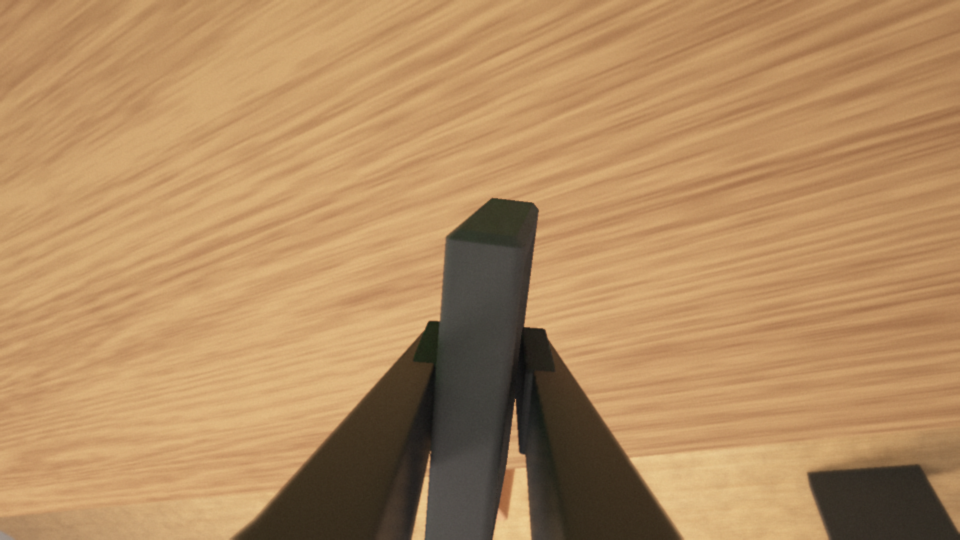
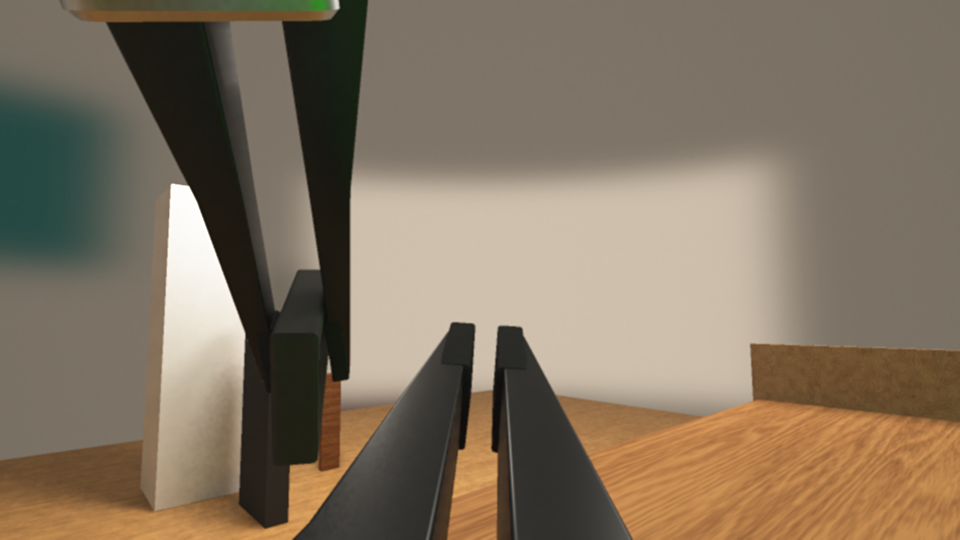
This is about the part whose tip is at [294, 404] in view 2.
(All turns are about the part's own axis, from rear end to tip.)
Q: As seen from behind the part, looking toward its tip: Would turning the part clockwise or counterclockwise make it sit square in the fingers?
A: clockwise
